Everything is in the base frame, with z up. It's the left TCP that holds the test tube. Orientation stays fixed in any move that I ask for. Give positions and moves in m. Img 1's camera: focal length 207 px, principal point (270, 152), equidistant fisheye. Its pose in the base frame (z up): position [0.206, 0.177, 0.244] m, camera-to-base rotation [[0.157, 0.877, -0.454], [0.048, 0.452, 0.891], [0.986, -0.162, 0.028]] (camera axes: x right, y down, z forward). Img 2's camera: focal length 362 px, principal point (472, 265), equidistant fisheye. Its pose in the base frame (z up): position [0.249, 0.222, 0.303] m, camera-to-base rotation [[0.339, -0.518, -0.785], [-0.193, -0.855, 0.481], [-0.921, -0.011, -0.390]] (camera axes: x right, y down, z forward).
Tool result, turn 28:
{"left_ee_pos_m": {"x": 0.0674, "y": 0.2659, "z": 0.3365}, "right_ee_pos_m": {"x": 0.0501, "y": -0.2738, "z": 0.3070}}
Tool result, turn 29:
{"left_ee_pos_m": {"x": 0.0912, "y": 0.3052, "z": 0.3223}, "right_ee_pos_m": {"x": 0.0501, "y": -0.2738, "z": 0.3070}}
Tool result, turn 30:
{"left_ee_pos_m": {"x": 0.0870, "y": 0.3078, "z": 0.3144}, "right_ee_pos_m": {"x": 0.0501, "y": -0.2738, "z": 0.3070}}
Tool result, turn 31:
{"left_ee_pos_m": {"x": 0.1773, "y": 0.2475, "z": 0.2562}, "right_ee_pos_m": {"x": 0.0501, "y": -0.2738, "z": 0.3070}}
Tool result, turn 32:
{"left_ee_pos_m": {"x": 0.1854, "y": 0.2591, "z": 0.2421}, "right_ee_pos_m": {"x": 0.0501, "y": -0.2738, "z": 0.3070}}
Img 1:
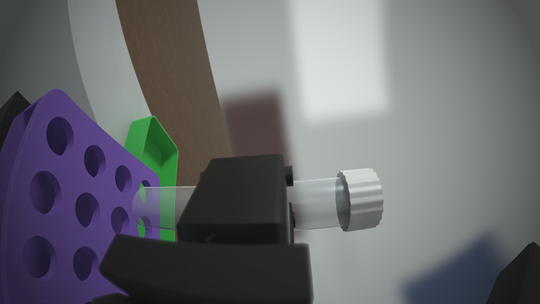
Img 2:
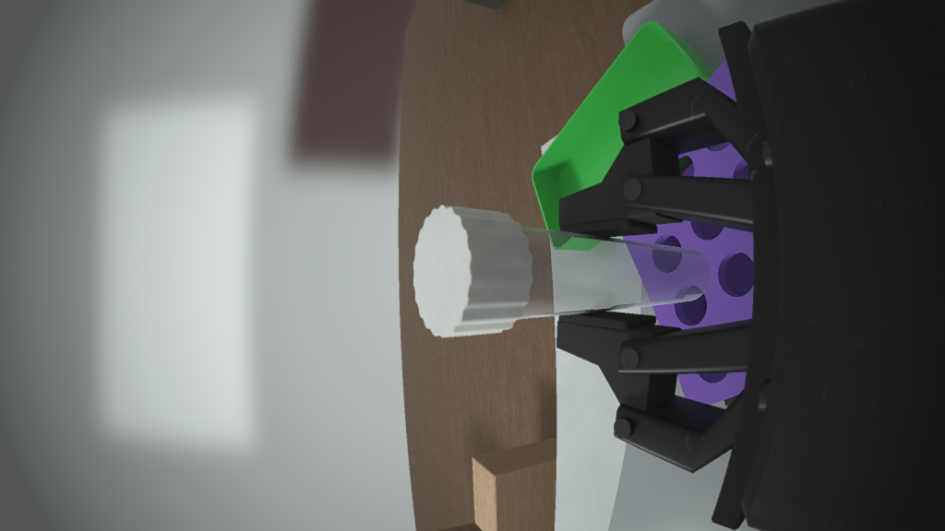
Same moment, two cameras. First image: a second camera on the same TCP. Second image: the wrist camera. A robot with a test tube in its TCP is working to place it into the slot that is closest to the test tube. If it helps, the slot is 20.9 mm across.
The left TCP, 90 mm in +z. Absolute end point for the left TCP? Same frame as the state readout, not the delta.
{"x": 0.1854, "y": 0.2591, "z": 0.3321}
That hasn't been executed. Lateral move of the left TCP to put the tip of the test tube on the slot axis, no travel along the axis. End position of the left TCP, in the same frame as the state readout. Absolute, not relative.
{"x": 0.1854, "y": 0.2591, "z": 0.2421}
